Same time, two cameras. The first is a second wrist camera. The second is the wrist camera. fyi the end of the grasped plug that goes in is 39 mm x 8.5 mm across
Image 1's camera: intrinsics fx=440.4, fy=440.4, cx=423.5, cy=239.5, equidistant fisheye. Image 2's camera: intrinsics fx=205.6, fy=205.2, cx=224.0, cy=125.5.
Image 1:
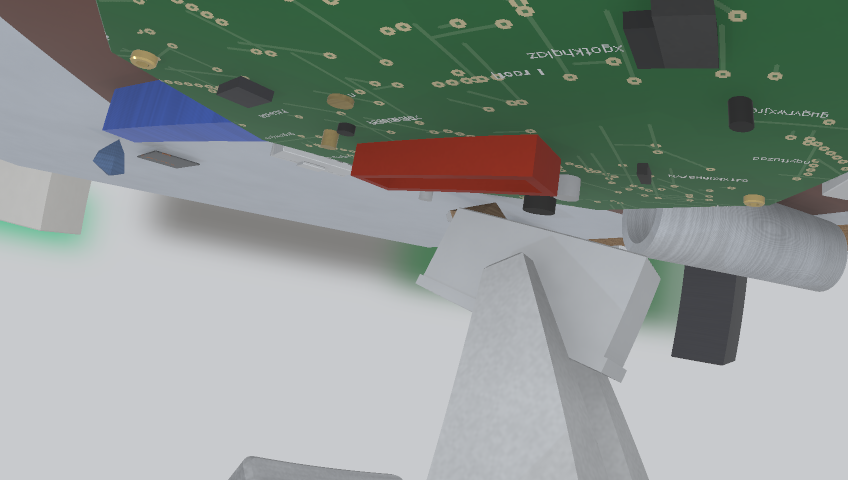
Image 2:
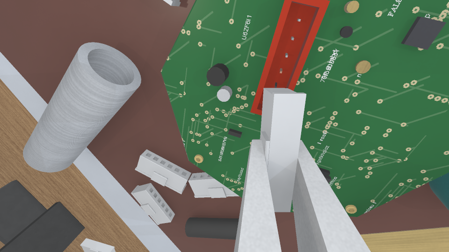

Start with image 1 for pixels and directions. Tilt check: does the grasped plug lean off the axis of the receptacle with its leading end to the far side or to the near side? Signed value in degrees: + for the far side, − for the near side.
4
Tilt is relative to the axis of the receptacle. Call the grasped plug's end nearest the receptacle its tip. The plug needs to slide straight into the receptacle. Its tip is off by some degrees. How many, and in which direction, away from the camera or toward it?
4 degrees, away from the camera.
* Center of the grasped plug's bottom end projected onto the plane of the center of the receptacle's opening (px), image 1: (557, 181)
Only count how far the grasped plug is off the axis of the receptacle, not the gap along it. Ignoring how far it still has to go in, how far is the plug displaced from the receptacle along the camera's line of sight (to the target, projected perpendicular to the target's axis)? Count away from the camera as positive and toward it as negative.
-15.6 mm
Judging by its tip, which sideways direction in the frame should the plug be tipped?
Left
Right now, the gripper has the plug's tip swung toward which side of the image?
Right
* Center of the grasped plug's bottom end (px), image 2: (270, 138)
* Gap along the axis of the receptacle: 9.7 mm
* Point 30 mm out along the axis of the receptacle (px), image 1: (421, 327)
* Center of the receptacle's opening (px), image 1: (446, 184)
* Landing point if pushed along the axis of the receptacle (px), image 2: (271, 126)
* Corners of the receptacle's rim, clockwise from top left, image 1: (364, 178), (525, 180), (542, 193), (388, 188)
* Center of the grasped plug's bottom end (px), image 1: (550, 237)
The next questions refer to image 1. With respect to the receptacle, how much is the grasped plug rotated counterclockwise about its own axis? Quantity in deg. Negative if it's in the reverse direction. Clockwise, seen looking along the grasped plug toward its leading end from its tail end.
13
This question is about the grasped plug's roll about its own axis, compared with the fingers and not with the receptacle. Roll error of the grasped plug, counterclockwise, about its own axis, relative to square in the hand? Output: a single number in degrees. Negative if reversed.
0
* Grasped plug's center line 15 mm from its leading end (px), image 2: (281, 156)
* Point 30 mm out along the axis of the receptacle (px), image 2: (284, 92)
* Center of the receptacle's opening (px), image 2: (283, 65)
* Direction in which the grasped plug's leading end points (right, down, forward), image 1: [0.46, -0.88, 0.11]
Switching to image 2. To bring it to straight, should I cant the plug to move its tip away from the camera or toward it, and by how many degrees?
Tip toward the camera, 9°
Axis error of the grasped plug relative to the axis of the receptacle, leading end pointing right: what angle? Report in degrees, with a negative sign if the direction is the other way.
-15
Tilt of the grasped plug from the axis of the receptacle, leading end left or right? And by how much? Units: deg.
Left, 15°
